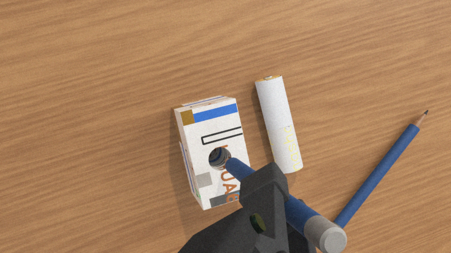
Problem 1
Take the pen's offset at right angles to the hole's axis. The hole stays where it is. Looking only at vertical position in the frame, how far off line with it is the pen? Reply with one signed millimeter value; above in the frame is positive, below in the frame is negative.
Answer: +1.0 mm
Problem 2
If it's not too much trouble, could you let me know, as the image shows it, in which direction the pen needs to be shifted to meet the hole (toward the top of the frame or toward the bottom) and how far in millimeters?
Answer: Toward the bottom of the frame, 1.0 mm
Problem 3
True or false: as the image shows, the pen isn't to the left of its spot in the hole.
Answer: True
